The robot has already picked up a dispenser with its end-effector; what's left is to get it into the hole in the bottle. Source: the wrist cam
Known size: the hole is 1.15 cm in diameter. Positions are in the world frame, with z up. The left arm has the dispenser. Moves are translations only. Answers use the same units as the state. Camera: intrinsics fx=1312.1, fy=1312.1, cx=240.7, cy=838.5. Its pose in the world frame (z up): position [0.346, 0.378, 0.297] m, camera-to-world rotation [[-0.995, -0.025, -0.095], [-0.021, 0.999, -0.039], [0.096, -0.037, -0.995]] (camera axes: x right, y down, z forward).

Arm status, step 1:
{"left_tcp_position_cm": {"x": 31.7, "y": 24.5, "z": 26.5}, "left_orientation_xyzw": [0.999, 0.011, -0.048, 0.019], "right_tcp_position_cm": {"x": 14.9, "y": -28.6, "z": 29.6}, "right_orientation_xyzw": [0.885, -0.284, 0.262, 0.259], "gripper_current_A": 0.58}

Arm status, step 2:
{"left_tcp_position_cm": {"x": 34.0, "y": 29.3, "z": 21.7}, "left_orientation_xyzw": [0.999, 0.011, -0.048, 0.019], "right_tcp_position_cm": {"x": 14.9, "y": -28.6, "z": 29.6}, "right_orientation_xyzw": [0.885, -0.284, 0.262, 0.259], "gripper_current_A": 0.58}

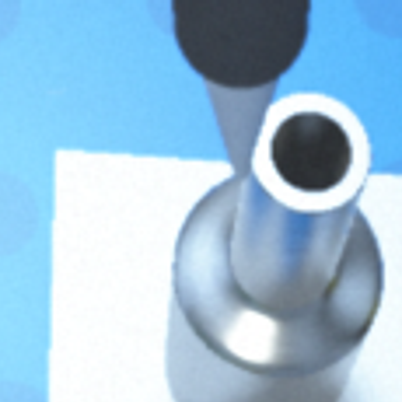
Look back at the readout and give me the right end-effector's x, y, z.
{"x": 14.9, "y": -28.6, "z": 29.6}
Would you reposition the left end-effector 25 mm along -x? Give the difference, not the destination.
{"x": -2.5, "y": 0.0, "z": 0.0}
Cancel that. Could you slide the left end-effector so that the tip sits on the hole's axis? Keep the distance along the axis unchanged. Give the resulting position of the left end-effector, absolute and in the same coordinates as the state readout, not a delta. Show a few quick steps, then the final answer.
Now at {"x": 34.0, "y": 29.3, "z": 21.7}
Move by {"x": -1.0, "y": -1.1, "z": 0.0}
x: 34.0 - 1.0 = 33.0
y: 29.3 - 1.1 = 28.2
z: 21.7 + 0.0 = 21.7
=> {"x": 33.0, "y": 28.2, "z": 21.7}
